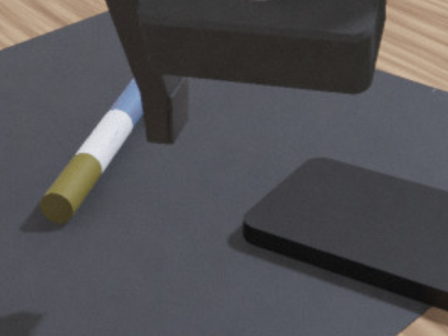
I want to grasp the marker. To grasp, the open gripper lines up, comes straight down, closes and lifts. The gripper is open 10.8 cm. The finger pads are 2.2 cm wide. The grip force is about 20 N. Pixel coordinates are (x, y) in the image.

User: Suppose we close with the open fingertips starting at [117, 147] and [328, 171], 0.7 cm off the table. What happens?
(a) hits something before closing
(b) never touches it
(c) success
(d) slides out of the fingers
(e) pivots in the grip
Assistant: a
